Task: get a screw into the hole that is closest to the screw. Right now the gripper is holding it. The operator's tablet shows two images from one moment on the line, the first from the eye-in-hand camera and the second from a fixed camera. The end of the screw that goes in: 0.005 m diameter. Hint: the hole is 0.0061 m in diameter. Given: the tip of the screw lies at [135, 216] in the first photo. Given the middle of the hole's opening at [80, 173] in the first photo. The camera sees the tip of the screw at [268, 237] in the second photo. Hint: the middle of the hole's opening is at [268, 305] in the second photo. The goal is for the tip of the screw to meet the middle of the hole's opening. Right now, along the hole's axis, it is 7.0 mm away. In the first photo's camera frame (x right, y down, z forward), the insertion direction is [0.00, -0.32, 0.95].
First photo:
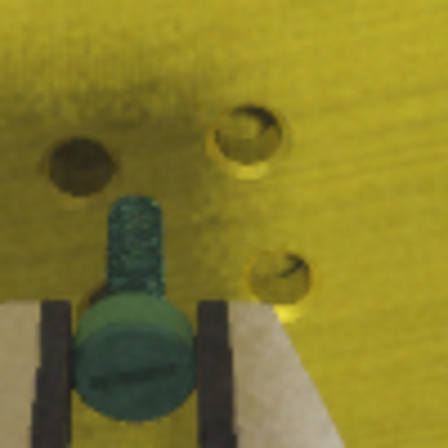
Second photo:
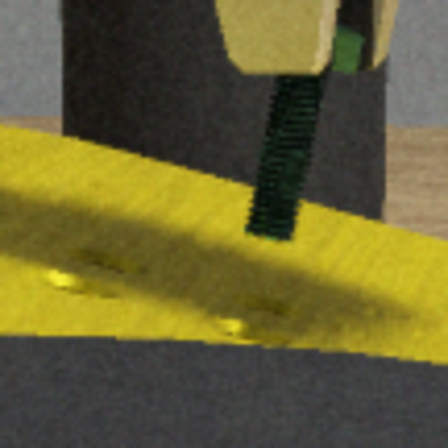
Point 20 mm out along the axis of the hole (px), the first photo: [72, 306]
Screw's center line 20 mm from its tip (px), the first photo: [134, 376]
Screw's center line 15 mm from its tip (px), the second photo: [301, 76]
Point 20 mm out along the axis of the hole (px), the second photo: [321, 99]
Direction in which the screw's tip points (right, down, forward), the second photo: [-0.22, 0.96, 0.19]
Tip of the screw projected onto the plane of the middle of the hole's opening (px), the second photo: [250, 309]
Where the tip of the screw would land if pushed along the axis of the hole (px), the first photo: [135, 174]

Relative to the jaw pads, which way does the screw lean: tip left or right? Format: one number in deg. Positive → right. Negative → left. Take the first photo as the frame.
0

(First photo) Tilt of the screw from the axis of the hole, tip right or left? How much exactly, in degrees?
0°

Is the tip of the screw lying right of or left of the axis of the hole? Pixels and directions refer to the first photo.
Right

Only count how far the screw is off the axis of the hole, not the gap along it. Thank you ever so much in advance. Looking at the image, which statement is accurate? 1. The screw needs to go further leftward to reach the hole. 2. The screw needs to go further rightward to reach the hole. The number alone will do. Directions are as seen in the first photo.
1

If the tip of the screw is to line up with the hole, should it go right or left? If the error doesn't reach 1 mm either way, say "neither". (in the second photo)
Right
